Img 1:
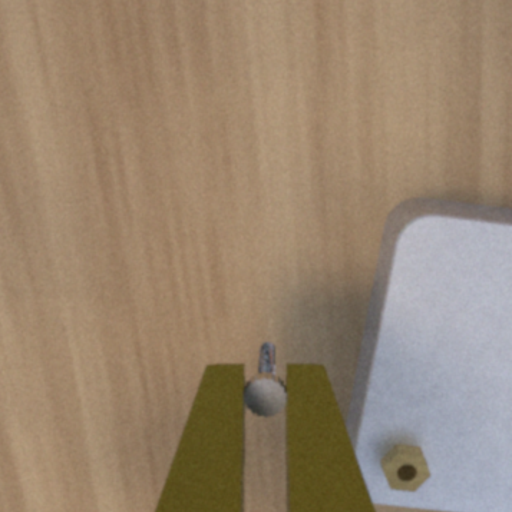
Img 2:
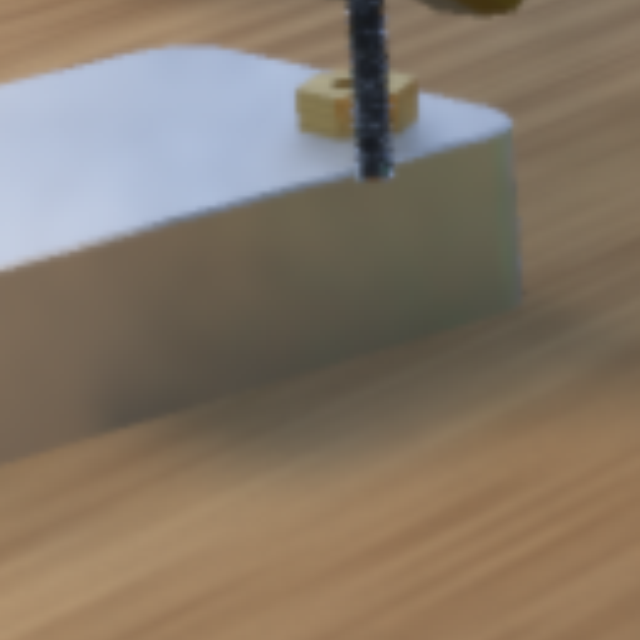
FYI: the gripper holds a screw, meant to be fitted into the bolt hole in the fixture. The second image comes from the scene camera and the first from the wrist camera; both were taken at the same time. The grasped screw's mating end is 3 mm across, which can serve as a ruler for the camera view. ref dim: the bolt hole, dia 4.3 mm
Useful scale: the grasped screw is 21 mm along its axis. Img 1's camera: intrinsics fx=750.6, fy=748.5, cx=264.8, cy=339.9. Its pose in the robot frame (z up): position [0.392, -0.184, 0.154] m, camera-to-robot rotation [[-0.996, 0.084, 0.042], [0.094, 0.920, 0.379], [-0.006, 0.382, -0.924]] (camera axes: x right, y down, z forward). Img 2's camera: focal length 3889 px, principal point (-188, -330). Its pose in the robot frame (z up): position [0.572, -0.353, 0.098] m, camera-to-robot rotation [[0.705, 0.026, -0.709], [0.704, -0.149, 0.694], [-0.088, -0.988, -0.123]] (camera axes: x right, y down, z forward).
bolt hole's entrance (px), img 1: (406, 472)
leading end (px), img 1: (267, 348)
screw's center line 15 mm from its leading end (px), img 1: (265, 382)
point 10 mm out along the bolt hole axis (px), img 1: (415, 500)
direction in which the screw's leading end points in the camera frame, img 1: [0.02, -0.38, 0.92]
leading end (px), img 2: (375, 178)
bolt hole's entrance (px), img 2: (355, 83)
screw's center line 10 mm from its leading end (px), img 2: (367, 46)
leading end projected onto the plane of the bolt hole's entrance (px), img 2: (378, 214)
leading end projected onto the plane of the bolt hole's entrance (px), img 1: (267, 343)
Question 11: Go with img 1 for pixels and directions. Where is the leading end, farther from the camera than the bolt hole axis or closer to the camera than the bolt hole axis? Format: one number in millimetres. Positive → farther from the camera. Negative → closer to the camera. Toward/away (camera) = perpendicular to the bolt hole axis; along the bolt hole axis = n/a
-34
